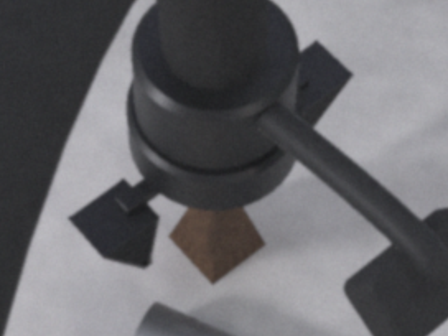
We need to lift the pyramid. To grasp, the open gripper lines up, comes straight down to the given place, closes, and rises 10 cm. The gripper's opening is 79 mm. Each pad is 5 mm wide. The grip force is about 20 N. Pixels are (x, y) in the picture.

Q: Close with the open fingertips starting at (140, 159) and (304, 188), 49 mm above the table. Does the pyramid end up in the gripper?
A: No
